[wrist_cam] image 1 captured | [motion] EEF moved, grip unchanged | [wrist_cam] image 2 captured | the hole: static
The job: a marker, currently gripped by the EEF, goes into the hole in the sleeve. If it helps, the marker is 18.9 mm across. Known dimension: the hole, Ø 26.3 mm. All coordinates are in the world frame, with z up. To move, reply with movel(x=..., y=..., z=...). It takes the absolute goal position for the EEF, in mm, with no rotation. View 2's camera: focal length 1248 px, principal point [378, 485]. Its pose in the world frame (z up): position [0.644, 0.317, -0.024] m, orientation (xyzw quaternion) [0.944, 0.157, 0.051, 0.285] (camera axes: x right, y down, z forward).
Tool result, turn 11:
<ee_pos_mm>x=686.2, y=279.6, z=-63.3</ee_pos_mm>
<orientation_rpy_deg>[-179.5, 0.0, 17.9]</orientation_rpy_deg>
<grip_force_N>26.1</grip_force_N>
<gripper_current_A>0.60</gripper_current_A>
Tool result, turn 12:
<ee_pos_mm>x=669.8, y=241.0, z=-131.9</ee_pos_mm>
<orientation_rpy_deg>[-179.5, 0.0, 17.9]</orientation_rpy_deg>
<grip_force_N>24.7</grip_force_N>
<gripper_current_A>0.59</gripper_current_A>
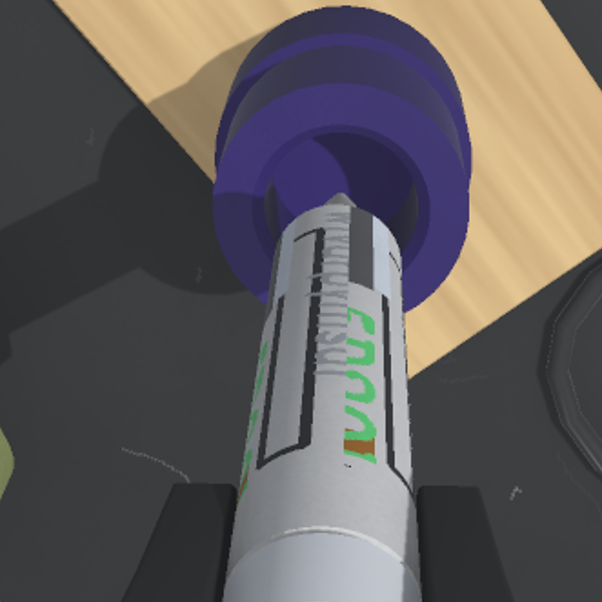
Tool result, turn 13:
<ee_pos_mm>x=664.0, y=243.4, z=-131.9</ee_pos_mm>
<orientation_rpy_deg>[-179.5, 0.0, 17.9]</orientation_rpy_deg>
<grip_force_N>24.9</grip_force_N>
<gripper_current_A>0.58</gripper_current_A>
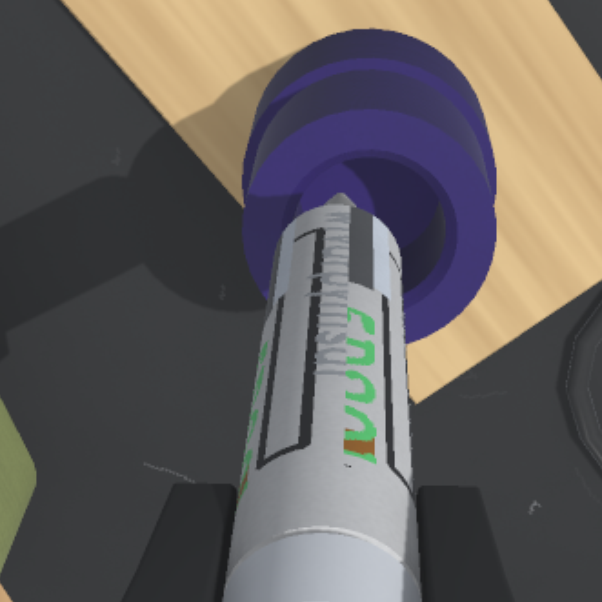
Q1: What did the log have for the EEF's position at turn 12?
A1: x=669.8, y=241.0, z=-131.9
